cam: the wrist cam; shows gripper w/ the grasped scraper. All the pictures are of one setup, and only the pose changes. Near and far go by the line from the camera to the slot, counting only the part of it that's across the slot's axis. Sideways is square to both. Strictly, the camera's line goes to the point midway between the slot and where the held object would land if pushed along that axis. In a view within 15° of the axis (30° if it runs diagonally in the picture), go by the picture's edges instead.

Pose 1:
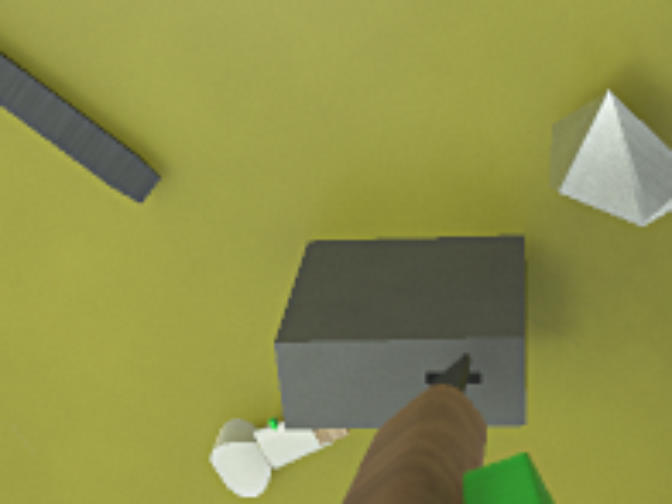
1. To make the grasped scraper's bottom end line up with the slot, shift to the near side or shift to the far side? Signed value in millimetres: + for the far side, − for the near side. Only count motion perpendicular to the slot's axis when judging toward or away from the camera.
6
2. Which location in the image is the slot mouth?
(453, 378)

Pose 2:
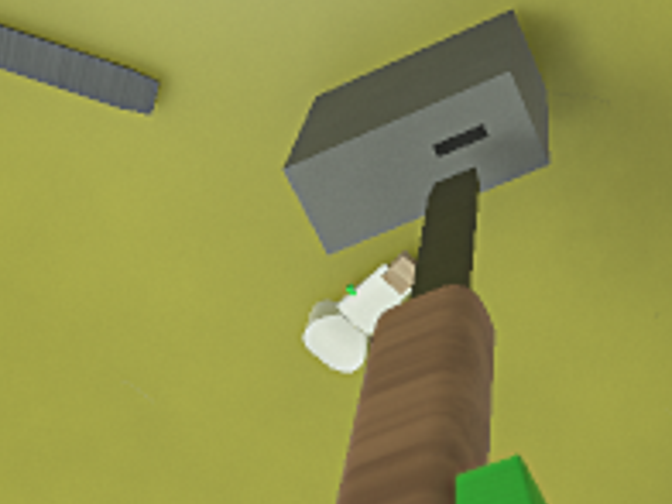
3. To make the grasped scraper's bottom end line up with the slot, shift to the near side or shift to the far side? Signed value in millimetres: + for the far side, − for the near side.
0
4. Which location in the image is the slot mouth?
(460, 141)

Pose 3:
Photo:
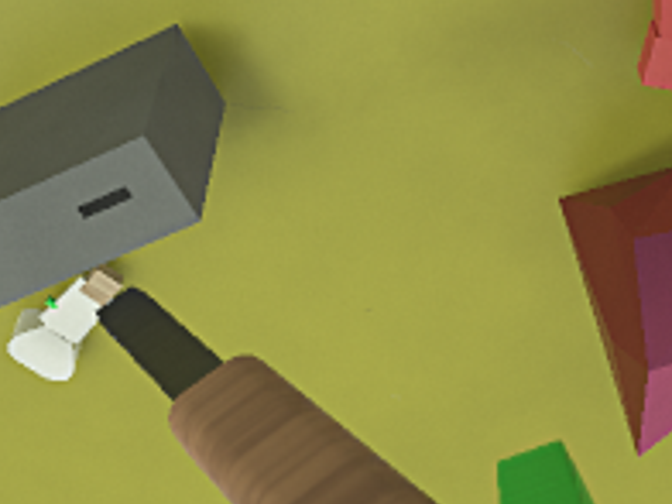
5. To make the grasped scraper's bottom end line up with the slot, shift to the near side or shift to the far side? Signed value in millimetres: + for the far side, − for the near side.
-7
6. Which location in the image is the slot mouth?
(104, 202)
